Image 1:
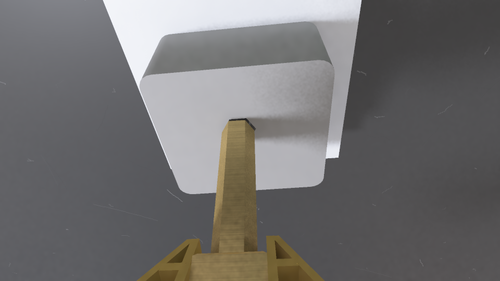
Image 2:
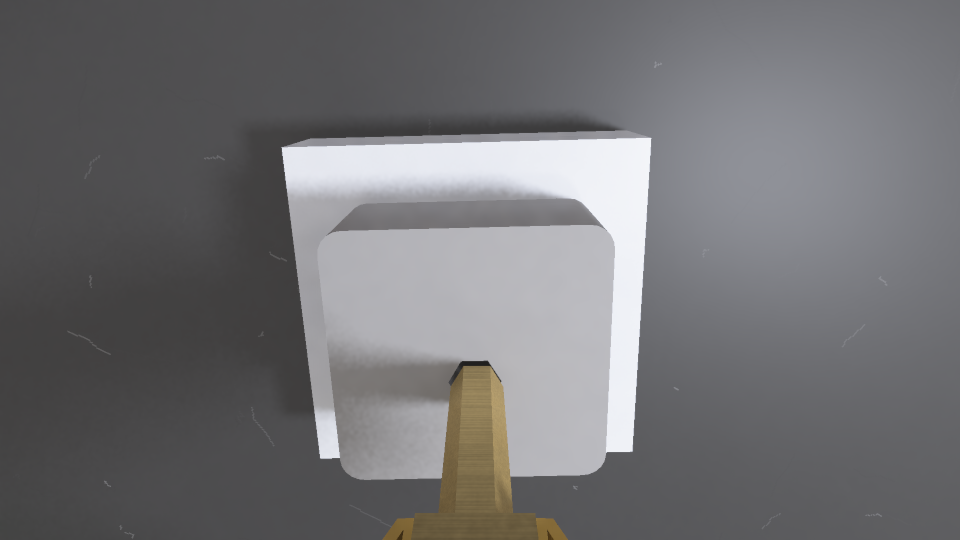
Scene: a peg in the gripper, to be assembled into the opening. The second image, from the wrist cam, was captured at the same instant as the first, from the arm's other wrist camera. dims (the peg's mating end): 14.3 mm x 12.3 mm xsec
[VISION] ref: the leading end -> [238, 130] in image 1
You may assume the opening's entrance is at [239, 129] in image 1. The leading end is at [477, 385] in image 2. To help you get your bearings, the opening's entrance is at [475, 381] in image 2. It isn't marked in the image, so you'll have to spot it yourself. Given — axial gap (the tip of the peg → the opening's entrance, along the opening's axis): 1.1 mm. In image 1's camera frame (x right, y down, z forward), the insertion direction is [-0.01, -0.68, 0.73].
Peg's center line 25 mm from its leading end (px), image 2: [476, 438]
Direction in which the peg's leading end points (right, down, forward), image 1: [-0.01, -0.68, 0.73]
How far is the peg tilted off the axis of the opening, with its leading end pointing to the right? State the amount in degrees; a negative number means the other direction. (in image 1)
0
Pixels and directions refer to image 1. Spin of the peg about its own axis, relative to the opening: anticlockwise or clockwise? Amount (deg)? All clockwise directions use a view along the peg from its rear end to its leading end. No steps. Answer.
1° clockwise
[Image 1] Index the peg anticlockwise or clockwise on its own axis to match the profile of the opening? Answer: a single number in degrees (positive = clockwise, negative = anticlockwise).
-1
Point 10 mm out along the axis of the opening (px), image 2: [474, 400]
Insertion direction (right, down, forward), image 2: [0.00, -0.30, 0.95]
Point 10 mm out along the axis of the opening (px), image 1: [239, 145]
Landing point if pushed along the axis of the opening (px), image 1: [238, 129]
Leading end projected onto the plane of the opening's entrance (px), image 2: [477, 383]
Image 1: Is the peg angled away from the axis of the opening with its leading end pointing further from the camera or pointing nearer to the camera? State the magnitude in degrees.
0°
